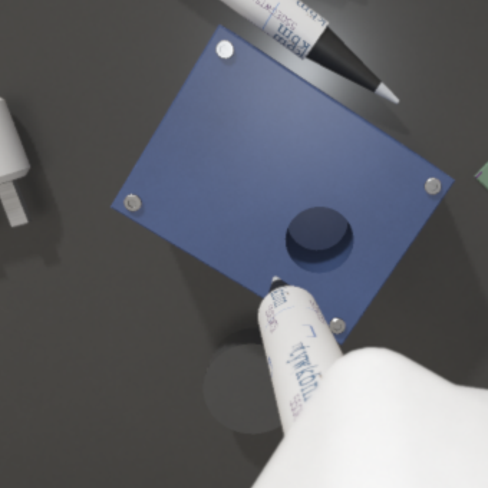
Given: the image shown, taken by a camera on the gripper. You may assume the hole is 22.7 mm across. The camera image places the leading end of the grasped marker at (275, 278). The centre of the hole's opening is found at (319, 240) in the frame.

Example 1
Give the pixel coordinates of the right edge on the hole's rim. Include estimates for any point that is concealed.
(353, 239)

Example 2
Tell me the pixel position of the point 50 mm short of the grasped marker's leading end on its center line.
(294, 331)

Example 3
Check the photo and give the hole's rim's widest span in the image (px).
68 px

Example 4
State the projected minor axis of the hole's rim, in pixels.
66 px

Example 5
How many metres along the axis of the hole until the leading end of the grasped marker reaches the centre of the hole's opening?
Hard to tell from nearly end-on: about 0.0000 to 0.0140 m. A look from the side would help.

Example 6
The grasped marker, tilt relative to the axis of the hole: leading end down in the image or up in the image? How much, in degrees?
Down, 1°

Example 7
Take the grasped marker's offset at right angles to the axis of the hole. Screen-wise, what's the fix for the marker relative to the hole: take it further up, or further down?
Take it further up on the screen.

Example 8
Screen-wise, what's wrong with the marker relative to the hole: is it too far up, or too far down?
It's too far down on the screen.

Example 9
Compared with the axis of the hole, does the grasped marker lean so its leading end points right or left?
Left

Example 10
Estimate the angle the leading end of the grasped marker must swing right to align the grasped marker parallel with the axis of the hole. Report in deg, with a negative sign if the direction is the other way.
8
